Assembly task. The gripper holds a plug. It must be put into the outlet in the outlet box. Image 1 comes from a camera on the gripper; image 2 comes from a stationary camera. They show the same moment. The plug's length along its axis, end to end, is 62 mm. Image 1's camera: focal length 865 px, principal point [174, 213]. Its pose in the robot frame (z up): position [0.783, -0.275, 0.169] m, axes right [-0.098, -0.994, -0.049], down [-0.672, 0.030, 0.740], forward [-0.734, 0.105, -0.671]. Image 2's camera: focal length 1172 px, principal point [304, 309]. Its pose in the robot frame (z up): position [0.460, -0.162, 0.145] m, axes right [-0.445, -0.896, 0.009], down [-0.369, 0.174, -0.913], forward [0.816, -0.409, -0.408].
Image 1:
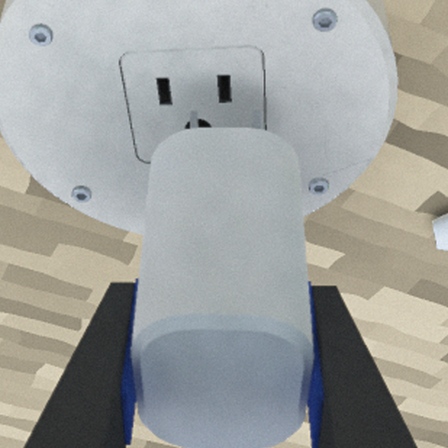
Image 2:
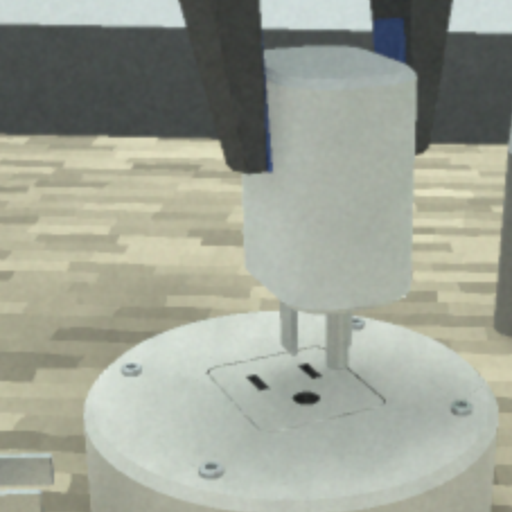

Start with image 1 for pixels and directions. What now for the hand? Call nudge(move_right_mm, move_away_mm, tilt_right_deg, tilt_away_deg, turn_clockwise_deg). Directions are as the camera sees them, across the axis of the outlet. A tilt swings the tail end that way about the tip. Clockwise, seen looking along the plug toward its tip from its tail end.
nudge(-6.4, -2.2, 0, 2, -4)
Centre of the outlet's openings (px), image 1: [196, 108]
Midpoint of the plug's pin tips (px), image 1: [225, 140]
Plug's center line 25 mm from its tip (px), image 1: [223, 226]
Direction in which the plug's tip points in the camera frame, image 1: [0.05, -0.71, 0.70]
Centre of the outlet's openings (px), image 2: [294, 386]
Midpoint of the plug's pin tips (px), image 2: [325, 355]
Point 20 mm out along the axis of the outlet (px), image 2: [294, 301]
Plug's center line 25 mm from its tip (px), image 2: [325, 244]
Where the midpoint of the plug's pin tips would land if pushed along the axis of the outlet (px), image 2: [325, 386]
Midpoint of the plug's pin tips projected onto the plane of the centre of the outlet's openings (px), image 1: [225, 117]
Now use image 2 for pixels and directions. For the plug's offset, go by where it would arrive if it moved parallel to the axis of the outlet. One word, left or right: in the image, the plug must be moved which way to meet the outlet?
left
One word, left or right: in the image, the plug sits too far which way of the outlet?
right
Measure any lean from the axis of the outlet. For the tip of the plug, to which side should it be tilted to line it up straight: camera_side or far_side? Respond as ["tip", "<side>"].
["tip", "far_side"]
